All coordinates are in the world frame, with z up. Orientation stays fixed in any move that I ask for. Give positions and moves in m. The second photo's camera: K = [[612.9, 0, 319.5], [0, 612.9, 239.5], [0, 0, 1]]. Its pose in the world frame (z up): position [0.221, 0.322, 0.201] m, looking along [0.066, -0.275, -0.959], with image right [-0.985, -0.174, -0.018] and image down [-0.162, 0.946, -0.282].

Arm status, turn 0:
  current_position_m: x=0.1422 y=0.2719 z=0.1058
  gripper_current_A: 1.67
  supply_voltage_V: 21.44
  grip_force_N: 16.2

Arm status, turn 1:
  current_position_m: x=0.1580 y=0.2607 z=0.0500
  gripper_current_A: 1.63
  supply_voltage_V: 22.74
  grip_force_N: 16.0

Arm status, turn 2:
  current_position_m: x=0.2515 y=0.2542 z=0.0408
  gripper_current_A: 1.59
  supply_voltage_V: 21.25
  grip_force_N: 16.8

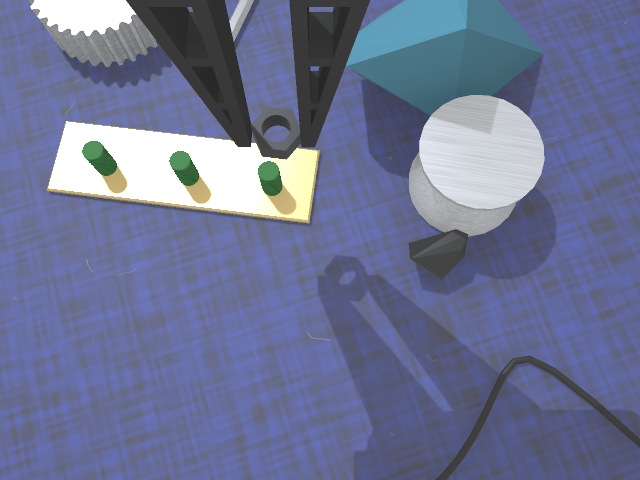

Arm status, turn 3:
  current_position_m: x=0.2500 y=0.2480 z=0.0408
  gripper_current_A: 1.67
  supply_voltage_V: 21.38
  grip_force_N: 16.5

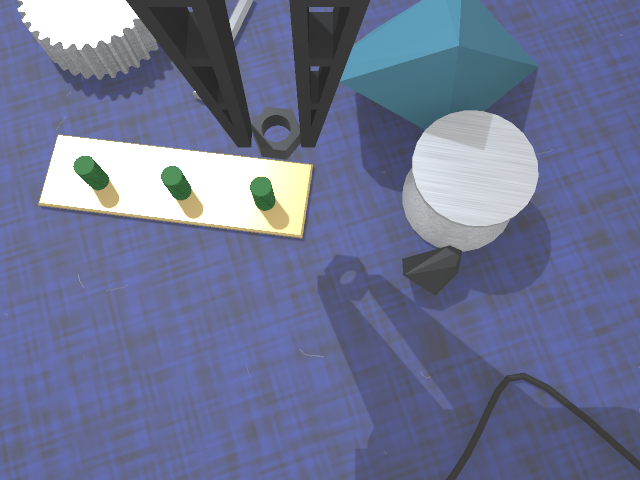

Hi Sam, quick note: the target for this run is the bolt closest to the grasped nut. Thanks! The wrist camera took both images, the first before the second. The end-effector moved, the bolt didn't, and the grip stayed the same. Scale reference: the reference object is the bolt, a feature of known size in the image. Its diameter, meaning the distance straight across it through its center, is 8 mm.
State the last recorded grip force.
16.5 N
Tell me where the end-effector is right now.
x=0.2500 y=0.2480 z=0.0408
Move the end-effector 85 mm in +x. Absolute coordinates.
x=0.3350 y=0.2480 z=0.0408
